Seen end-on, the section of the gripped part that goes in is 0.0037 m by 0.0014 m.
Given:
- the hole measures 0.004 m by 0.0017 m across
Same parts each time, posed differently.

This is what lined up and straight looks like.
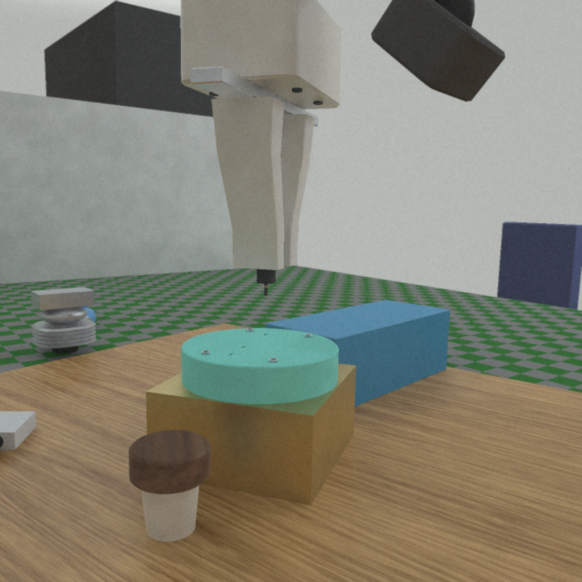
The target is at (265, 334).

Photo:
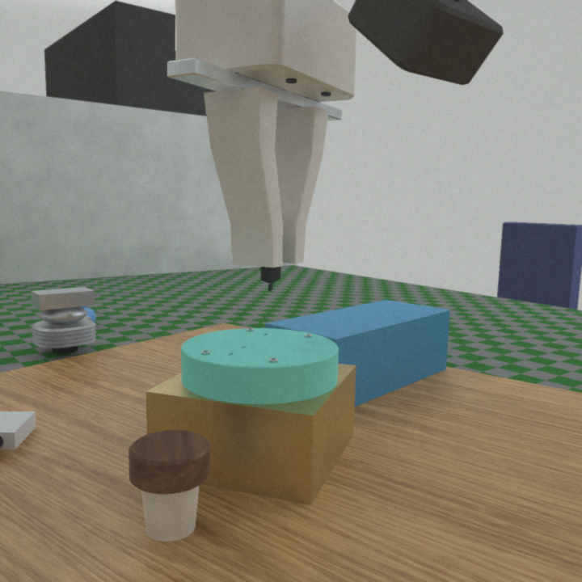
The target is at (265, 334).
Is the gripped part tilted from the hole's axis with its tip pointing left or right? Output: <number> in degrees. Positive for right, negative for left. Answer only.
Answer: 0
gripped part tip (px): (270, 290)
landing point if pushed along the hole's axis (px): (269, 334)

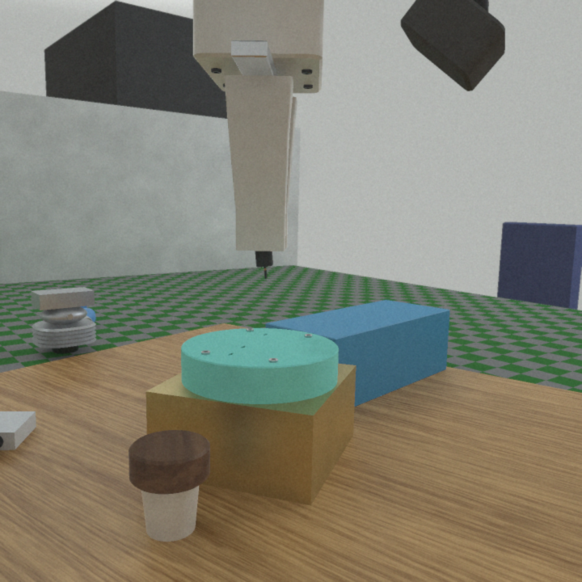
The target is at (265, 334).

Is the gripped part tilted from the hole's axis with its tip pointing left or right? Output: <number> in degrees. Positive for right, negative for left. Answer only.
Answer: 6
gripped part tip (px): (265, 278)
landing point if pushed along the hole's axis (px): (265, 334)

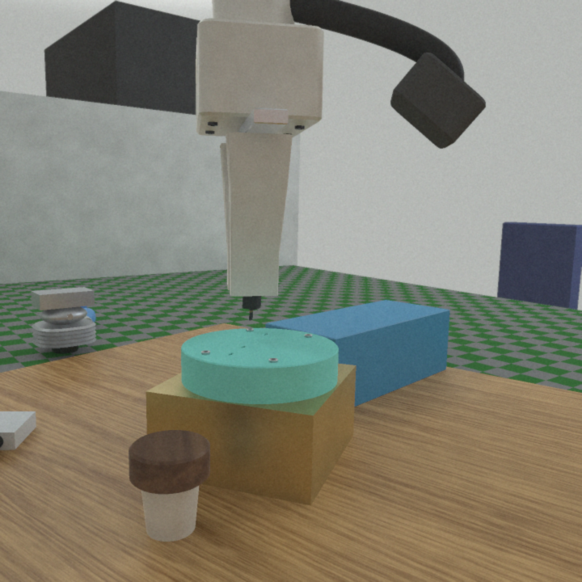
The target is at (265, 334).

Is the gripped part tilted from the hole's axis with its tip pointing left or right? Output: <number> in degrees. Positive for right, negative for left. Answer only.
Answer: -3
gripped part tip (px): (250, 319)
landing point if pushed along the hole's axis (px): (250, 331)

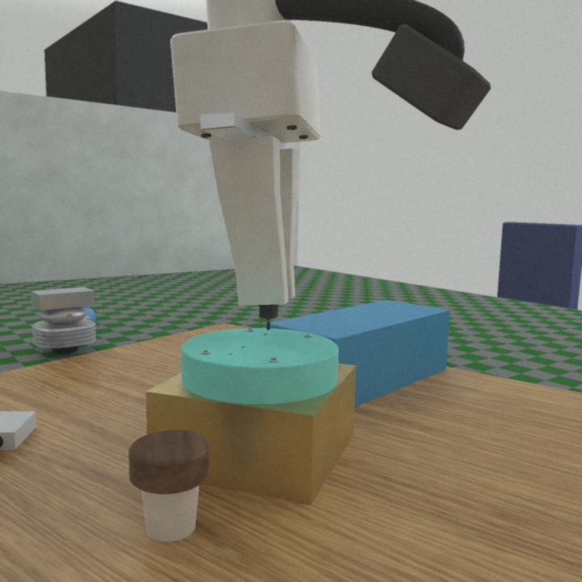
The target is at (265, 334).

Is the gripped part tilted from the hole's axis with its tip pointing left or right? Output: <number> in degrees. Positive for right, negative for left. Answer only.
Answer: 0
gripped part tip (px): (268, 329)
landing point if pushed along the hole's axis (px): (268, 334)

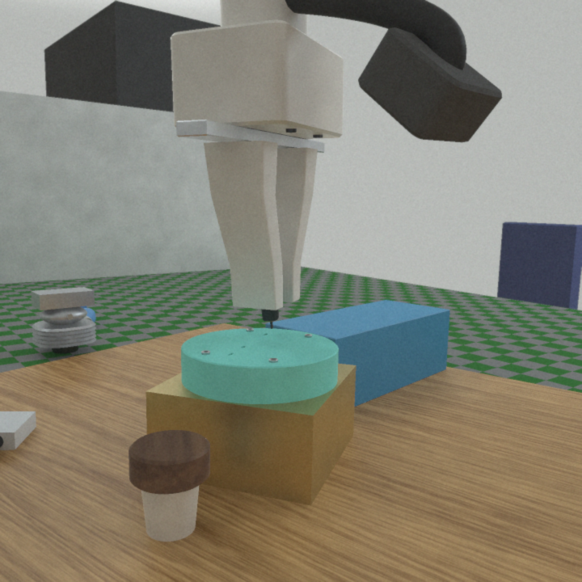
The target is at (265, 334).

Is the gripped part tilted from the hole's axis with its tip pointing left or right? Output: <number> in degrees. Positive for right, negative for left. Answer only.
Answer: 6
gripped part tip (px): (271, 327)
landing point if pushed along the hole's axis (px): (271, 333)

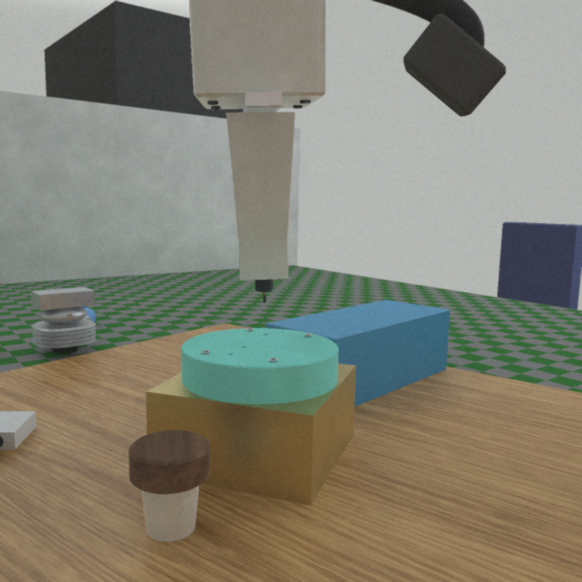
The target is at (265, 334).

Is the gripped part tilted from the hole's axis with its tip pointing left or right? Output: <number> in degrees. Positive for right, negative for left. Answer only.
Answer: 2
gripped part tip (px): (264, 302)
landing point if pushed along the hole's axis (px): (264, 333)
